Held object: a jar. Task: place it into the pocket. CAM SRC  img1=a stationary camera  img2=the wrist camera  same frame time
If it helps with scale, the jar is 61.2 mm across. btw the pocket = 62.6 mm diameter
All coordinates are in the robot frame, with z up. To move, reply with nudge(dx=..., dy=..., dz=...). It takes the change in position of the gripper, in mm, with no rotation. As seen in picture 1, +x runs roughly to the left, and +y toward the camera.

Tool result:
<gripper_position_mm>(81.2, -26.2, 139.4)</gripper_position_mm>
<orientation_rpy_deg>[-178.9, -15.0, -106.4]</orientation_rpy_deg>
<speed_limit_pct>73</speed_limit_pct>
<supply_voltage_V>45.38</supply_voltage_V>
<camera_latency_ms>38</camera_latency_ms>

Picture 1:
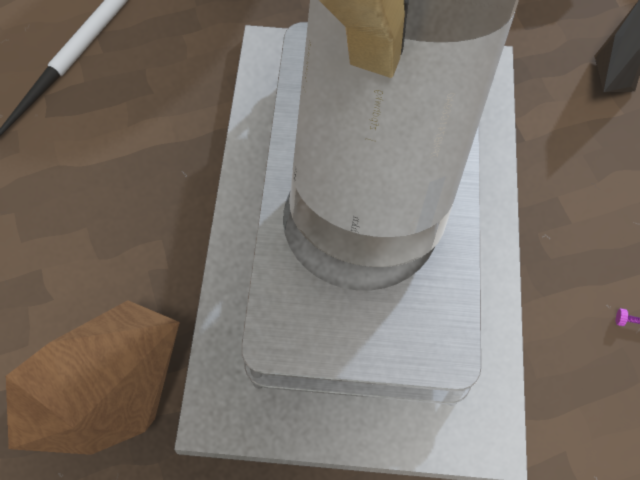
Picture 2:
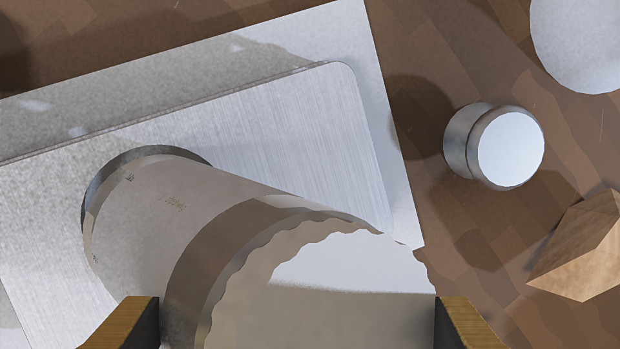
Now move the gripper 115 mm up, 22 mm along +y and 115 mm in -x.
nudge(dx=-115.0, dy=22.0, dz=115.0)
